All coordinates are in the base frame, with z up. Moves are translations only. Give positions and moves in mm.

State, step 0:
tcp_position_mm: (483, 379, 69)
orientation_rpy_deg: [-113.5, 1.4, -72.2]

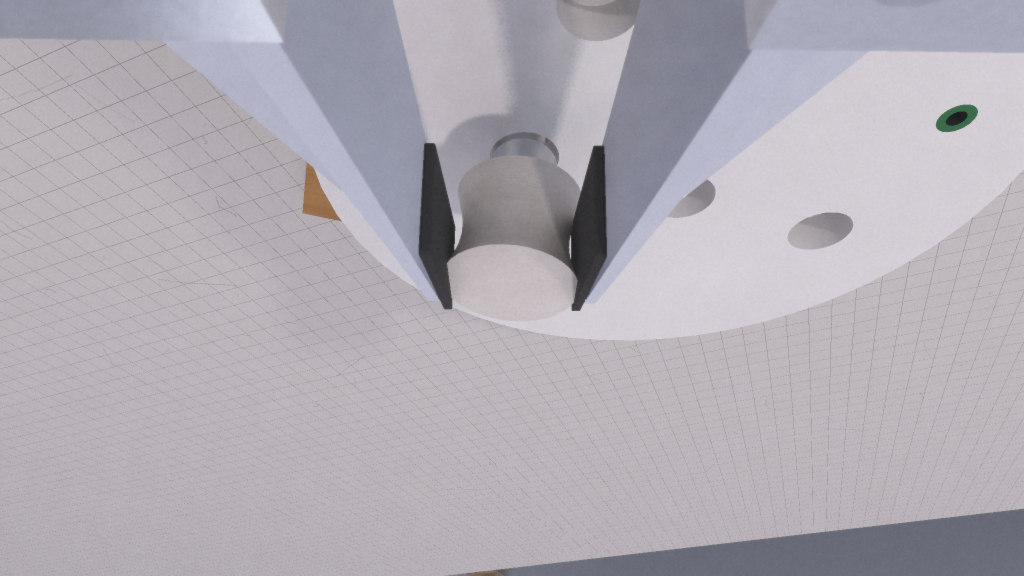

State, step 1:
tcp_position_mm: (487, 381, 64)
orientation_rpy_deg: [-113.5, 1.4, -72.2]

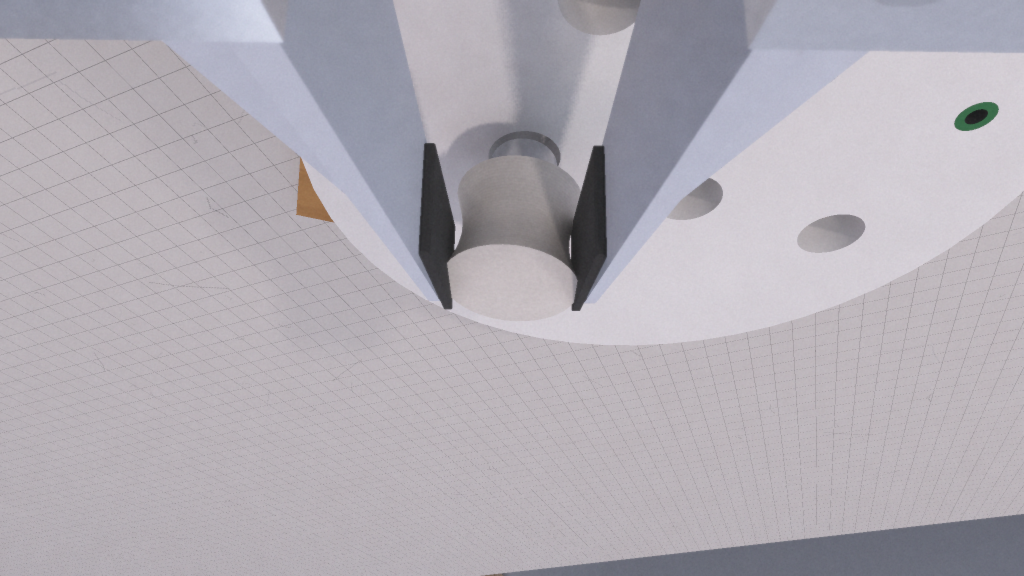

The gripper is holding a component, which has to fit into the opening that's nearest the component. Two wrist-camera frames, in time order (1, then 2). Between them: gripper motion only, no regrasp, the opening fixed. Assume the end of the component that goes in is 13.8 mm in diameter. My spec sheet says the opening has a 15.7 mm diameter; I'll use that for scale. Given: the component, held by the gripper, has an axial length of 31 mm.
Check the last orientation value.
[-113.5, 1.4, -72.2]
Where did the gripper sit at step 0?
(483, 379, 69)
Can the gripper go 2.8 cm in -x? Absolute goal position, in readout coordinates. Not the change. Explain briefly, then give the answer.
Now at (487, 381, 64)
Move by (-28, 0, 0)
x: 487 - 28 = 459
y: 381 + 0 = 381
z: 64 + 0 = 64
=> (459, 381, 64)
